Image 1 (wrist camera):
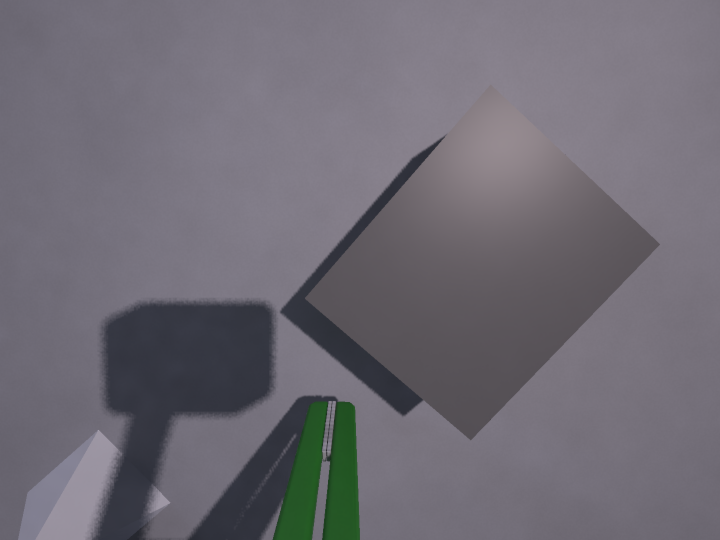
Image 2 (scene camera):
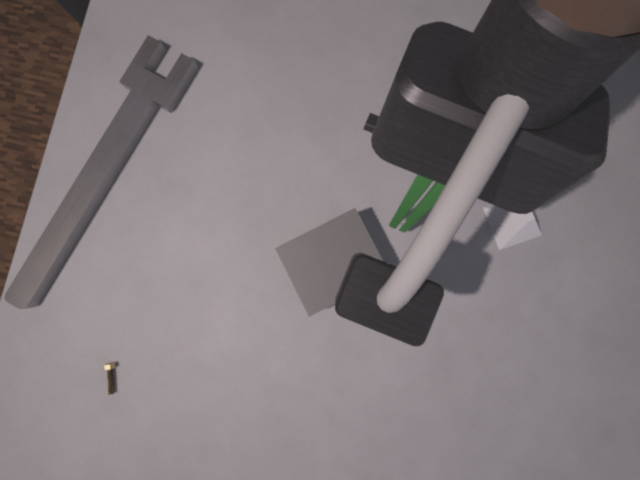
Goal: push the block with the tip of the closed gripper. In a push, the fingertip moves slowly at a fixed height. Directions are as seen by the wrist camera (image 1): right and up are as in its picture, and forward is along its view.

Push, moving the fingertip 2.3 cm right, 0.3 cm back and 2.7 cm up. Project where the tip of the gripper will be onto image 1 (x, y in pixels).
(399, 328)

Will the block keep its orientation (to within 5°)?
Yes

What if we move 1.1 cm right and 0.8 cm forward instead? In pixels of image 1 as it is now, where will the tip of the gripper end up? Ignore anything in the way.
(364, 396)

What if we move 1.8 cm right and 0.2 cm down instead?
(383, 410)

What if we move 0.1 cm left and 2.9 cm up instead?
(328, 322)

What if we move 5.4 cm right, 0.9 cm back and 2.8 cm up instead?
(499, 329)

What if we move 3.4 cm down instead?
(332, 502)
